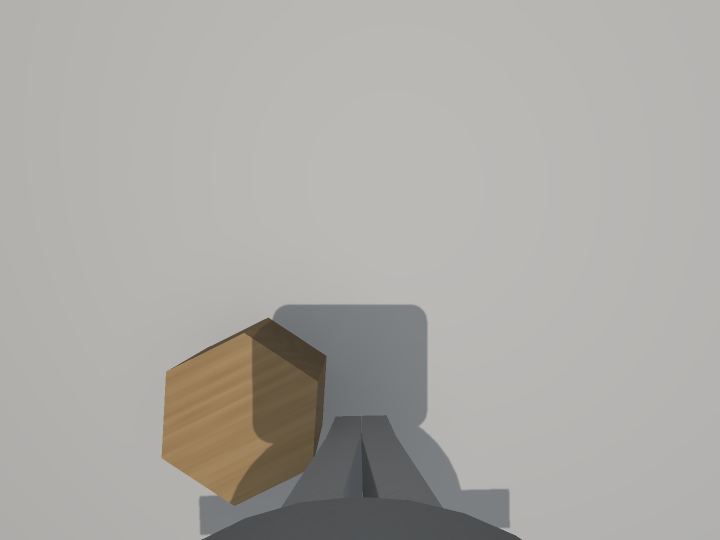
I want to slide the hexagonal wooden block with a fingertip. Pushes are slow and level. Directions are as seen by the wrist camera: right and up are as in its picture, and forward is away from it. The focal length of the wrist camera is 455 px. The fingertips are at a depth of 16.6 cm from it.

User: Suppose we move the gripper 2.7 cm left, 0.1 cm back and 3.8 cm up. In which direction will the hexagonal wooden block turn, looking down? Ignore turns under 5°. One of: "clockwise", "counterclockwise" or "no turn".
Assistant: counterclockwise

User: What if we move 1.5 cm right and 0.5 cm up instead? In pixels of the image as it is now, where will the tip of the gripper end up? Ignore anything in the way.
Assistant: (402, 432)

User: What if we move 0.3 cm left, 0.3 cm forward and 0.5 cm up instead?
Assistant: (354, 430)
